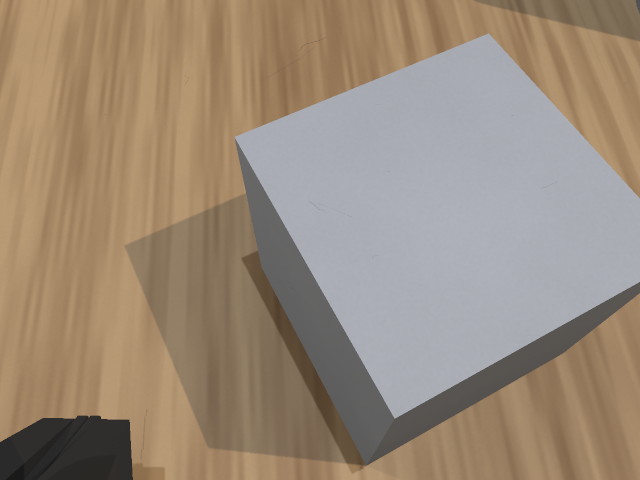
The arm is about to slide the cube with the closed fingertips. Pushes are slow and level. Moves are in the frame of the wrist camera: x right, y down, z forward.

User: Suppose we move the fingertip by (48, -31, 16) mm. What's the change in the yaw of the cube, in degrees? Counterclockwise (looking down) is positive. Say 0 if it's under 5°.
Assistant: 0

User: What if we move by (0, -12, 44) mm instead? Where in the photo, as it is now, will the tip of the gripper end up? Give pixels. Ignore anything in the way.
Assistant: (161, 345)

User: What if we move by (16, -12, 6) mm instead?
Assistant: (189, 381)
